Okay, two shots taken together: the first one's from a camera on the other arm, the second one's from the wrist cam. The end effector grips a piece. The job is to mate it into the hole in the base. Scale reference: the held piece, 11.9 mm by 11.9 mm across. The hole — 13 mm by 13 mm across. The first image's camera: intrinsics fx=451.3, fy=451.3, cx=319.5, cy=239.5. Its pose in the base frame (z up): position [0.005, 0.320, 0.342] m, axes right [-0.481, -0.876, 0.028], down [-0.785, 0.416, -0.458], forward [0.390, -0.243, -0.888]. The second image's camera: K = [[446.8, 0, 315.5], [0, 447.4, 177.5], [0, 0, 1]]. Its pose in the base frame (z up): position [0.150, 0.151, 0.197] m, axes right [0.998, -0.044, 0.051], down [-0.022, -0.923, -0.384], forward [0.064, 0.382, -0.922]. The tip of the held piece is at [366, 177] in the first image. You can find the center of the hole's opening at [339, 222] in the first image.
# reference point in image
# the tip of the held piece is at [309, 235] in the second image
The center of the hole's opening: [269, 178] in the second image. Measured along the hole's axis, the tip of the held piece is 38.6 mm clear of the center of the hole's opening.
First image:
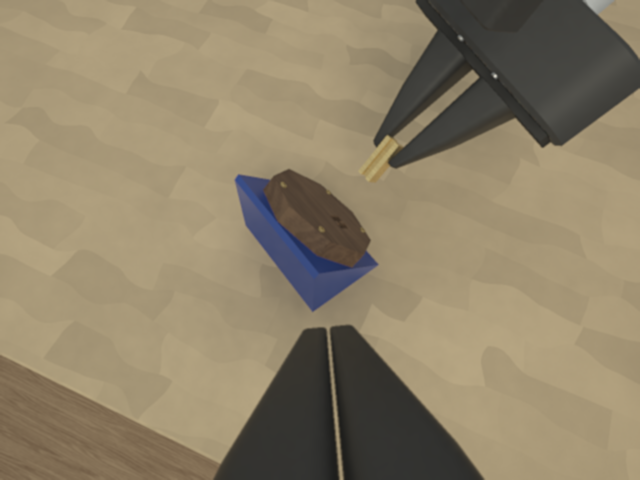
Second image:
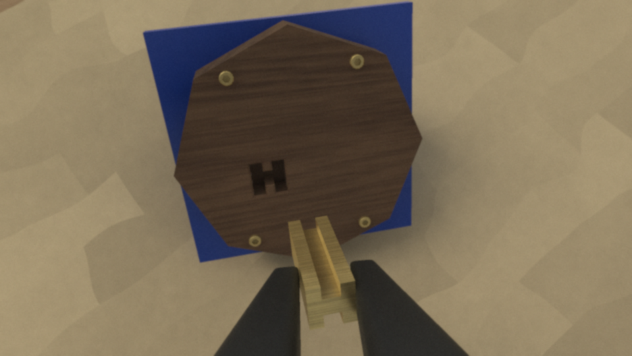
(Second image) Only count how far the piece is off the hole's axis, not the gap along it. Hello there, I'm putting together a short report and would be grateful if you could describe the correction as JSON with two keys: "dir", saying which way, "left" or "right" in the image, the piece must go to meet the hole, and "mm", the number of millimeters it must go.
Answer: {"dir": "left", "mm": 8.6}

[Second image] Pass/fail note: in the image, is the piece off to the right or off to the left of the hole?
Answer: Off to the right

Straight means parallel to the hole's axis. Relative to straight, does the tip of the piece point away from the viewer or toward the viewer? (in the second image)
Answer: away

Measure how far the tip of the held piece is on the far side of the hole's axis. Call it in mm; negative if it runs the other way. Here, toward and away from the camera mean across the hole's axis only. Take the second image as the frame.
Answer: +4.0

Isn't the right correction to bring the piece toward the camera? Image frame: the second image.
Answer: Yes
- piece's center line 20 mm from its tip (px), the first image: [384, 156]
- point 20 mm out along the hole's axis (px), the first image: [356, 203]
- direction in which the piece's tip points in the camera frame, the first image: [-0.59, 0.70, 0.41]
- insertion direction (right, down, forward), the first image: [-0.61, 0.70, 0.38]
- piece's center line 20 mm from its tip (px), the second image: [321, 273]
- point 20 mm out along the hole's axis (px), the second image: [273, 203]
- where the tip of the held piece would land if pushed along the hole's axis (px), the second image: [293, 182]
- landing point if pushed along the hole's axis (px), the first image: [334, 214]

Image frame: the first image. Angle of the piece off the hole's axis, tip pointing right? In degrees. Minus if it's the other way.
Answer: +1

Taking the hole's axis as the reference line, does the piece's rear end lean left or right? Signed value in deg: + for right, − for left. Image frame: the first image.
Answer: -1

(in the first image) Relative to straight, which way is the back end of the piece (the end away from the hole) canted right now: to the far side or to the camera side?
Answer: Camera side

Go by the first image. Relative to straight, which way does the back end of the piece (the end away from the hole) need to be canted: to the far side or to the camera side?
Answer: Far side
